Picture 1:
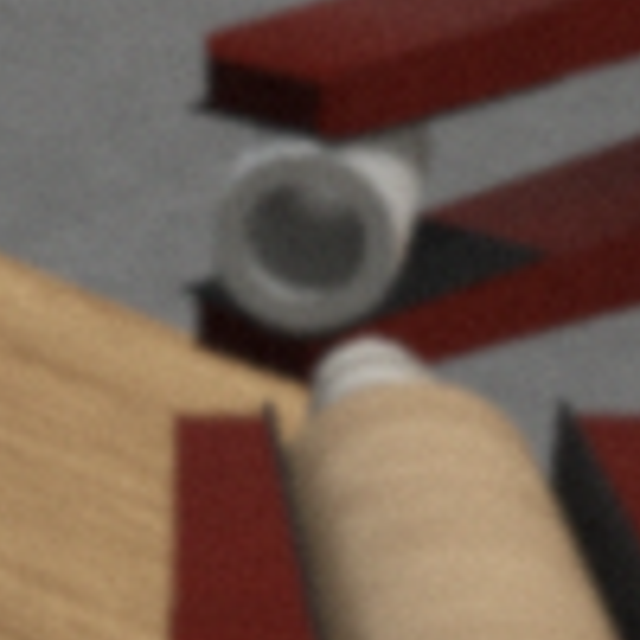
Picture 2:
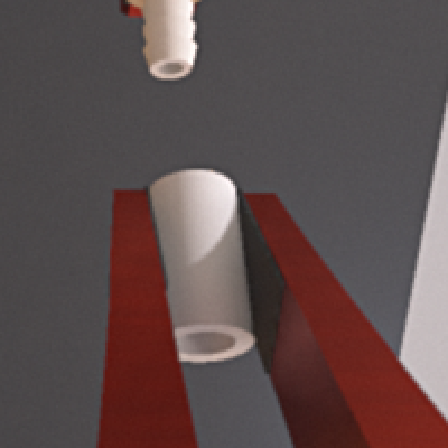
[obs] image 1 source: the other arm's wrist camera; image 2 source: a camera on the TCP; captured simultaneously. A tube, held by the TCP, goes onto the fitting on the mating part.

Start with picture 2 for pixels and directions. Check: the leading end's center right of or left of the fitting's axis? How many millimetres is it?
2.0 mm right

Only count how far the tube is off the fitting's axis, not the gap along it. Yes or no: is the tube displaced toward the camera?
No

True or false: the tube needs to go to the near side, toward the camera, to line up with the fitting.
True

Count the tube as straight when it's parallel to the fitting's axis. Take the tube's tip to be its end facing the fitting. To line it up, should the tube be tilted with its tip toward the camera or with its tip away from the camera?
Tilt it 14° with its tip toward the camera.

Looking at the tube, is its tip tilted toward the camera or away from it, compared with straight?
away
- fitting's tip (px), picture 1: (367,391)
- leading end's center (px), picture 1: (303,242)
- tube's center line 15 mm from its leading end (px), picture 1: (329,184)
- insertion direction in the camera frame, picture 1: [0.00, 0.43, -0.90]
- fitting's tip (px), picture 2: (170,68)
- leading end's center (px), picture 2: (190,193)
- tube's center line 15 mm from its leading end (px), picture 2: (197,275)
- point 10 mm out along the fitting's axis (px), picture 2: (173,122)
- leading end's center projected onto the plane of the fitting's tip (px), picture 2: (183,74)
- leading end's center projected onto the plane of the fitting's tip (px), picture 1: (336,357)
